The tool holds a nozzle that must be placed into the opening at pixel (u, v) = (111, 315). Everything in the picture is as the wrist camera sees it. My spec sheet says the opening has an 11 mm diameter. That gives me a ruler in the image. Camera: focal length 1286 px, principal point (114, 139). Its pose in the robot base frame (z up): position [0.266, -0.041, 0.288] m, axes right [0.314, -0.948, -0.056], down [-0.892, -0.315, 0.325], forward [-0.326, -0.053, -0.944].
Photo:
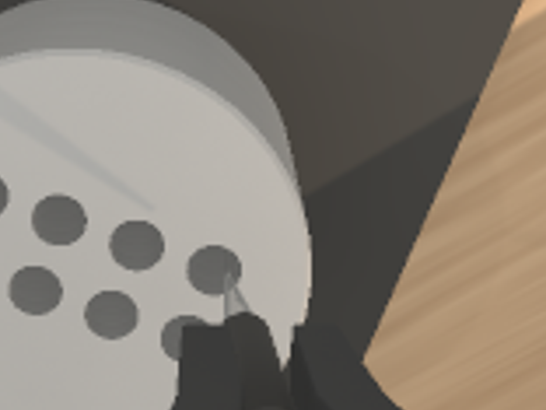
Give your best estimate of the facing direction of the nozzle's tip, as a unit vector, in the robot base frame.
[-0.12, 0.02, -0.99]
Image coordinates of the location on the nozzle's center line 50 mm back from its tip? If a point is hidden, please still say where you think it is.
(255, 383)
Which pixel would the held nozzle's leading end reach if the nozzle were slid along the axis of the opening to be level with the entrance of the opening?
(225, 252)
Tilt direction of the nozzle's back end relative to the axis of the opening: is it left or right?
Right
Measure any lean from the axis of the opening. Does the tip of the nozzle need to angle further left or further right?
Further right
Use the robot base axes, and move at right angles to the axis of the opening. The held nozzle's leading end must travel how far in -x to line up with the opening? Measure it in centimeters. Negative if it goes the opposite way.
2.06
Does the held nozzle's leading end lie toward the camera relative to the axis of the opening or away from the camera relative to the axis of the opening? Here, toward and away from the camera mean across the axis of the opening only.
Toward
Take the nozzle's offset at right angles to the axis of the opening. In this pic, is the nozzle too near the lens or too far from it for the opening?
Too near
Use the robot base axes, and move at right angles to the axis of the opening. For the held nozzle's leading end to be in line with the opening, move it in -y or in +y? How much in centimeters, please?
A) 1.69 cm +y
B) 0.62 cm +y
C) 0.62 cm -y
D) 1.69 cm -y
A
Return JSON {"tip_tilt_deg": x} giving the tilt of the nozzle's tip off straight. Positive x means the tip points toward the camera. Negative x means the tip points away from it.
{"tip_tilt_deg": -6.2}
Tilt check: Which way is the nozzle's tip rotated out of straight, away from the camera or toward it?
The tip is rotated 6.2° away from the camera.
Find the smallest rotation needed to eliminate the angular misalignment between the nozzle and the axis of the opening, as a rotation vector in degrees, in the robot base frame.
[-1, -7, 0]
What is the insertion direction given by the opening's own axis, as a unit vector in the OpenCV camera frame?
[0.06, -0.33, 0.94]
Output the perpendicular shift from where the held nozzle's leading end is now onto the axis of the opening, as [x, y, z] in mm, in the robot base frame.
[-20.6, 16.9, 0.0]
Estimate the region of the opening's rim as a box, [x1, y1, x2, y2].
[84, 290, 138, 339]
